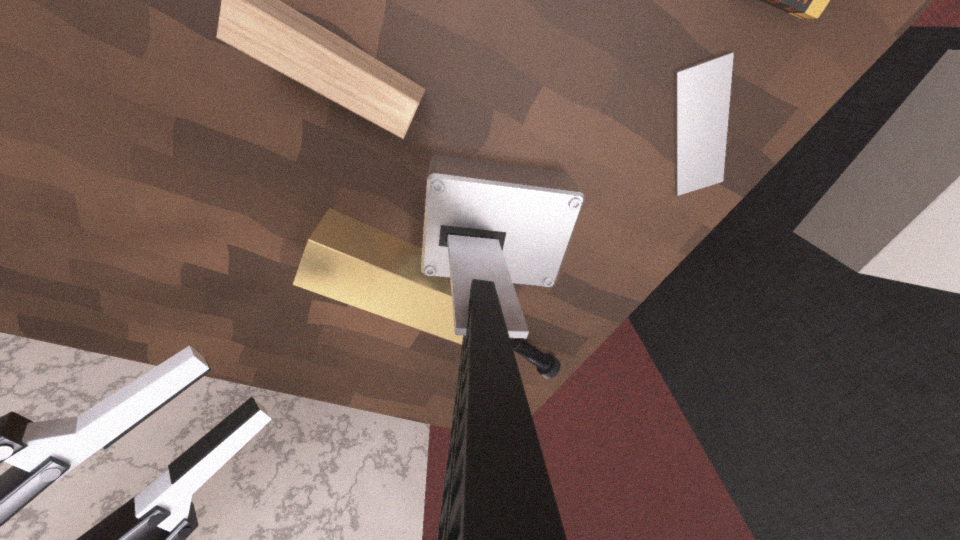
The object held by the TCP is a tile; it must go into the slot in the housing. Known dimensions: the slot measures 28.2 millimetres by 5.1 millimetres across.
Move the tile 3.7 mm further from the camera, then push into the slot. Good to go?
Not yet. Tilt the tile's back end 4° to the left, pivoting on its tip. Then make that move, and slide it straight in.
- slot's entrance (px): (472, 239)
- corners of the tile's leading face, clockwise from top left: (448, 234), (498, 239), (497, 244), (447, 240)
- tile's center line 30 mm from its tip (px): (479, 271)
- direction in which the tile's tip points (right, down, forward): [-0.12, -0.55, 0.83]
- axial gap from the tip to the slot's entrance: 6.0 mm
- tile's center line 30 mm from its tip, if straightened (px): (475, 273)
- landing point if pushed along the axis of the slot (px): (472, 233)
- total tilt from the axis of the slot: 4°
